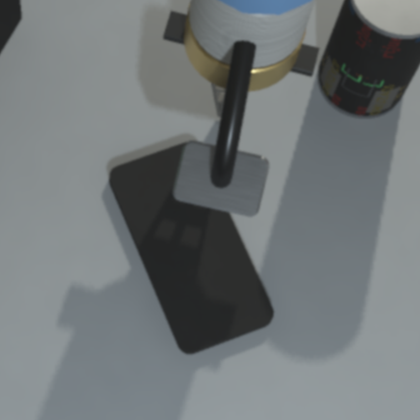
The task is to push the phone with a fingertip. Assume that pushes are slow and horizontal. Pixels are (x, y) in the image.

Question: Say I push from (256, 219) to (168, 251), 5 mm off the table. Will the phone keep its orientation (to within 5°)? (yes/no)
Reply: yes
